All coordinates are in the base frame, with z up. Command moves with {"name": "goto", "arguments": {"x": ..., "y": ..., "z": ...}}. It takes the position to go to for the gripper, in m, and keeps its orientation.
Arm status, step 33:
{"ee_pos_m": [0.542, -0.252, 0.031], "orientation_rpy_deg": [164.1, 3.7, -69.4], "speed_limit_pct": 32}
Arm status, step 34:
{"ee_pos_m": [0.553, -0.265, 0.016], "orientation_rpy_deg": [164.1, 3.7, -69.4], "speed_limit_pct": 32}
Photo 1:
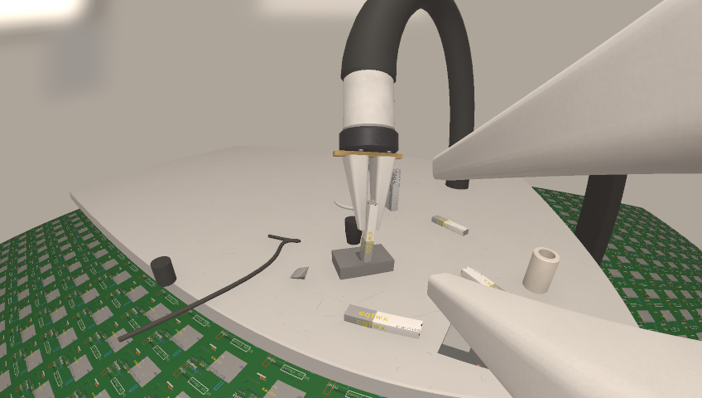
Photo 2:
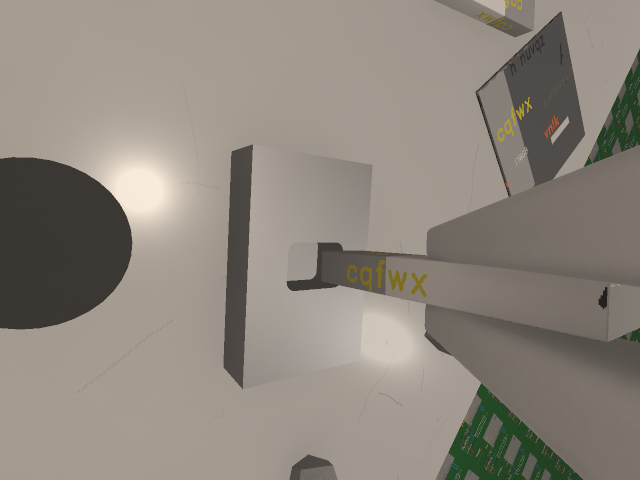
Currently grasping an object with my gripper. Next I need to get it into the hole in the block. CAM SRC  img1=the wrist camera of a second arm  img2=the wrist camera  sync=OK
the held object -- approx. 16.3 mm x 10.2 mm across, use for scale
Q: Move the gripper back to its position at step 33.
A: {"name": "goto", "arguments": {"x": 0.542, "y": -0.252, "z": 0.031}}
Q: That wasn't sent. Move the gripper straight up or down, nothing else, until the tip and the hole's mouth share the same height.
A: {"name": "goto", "arguments": {"x": 0.553, "y": -0.265, "z": 0.016}}
